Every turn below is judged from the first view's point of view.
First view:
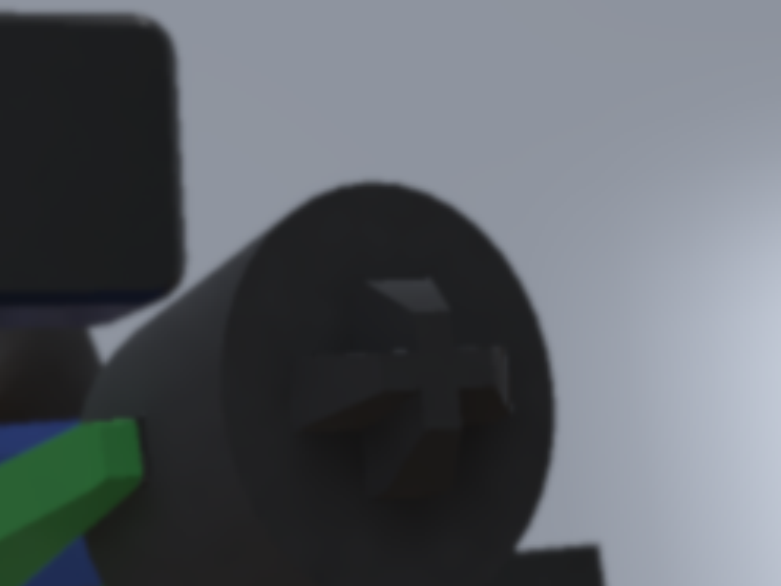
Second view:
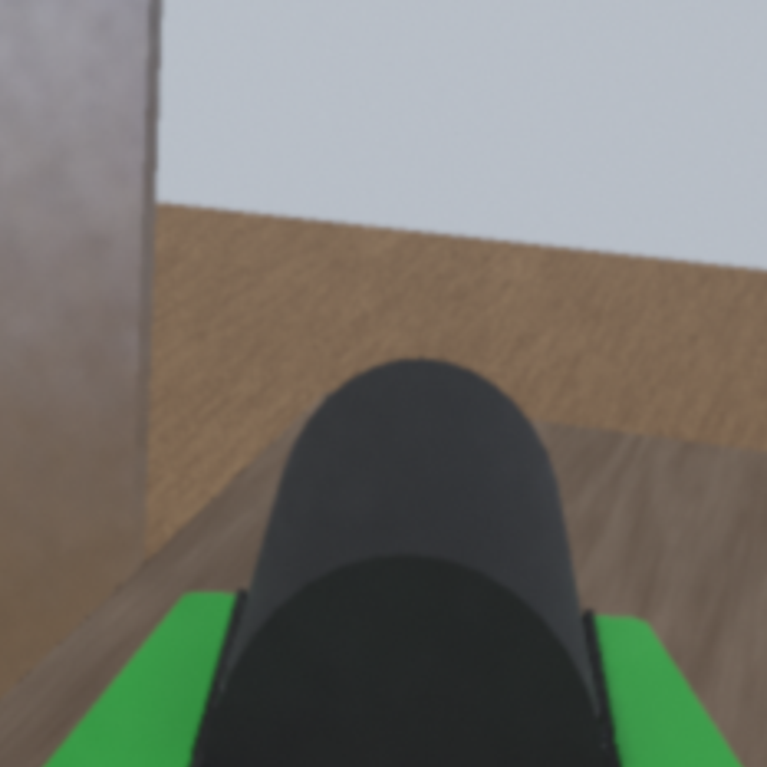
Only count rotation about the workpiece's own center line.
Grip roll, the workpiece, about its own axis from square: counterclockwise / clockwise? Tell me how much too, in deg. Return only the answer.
clockwise, 2°

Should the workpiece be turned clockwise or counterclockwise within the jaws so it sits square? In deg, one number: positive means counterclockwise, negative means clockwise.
2

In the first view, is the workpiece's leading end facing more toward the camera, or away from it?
toward
